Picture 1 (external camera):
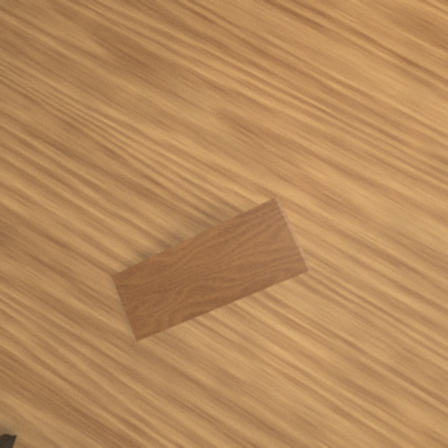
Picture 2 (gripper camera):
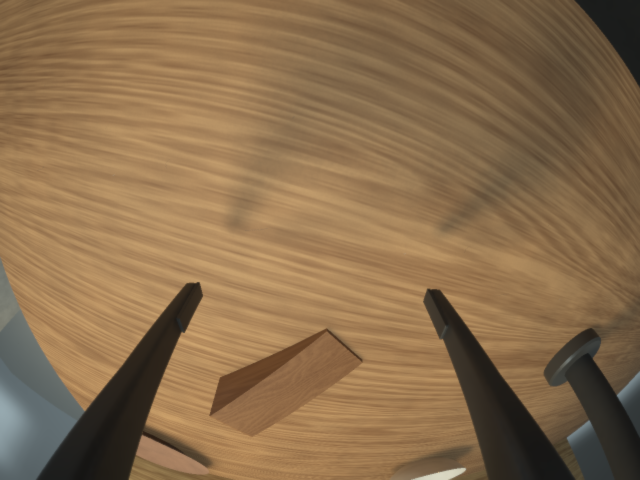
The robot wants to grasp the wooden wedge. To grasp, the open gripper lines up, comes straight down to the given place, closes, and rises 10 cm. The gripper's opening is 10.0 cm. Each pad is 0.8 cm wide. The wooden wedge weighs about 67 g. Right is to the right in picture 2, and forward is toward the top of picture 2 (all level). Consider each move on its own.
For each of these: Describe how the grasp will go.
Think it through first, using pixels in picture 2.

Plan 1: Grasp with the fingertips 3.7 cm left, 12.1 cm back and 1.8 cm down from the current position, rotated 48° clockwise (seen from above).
Open fingertips: (216, 366) and (311, 418)
Their height above the table: 1.8 cm
Way in: clear.
The fingers overlap it by 1.0 cm from their tips.
Width at the pads: 4.5 cm
Once gripped, the pads press on it head-on.
Weight: about 67 g
Center of mass: (268, 391), 0.1 cm horizontally from the middle of where it's gripped
The pads can hold that.
Answer: It's held firmly, and lifts cleanly.

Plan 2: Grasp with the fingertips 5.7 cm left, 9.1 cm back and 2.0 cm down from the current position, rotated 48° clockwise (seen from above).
Open fingertips: (179, 332) and (285, 399)
Their height above the table: 1.6 cm
Way in: a finger hits the wooden wedge at (282, 411).
Answer: A finger hits the wooden wedge on the way in.

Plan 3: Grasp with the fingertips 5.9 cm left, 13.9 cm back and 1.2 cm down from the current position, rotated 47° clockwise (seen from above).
Open fingertips: (193, 382) and (288, 429)
Their height above the table: 2.4 cm
Way in: clear.
The fingers overlap it by 1.4 cm from their tips.
Width at the pads: 4.5 cm
Once gripped, the pads press on it head-on.
Weight: about 67 g
Center of mass: (268, 391), 2.9 cm horizontally from the middle of where it's gripped
The pads can hold that.
Answer: It's held firmly, and lifts cleanly.
